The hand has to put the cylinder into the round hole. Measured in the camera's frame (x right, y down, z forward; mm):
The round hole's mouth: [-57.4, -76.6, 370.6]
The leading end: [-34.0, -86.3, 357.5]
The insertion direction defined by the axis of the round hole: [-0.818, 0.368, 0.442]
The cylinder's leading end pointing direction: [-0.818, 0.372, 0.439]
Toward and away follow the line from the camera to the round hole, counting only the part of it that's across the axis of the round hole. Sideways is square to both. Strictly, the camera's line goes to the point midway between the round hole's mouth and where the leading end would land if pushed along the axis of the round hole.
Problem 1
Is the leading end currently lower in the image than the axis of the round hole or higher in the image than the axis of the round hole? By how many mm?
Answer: 0.5 mm lower

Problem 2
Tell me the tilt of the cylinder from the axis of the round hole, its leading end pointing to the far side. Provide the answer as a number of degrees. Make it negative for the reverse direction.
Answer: -0.2

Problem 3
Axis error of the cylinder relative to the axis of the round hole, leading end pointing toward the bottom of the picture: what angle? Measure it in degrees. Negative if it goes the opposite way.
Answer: 0.1

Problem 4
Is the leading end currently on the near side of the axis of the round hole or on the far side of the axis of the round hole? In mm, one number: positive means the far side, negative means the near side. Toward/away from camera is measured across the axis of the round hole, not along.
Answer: -0.7
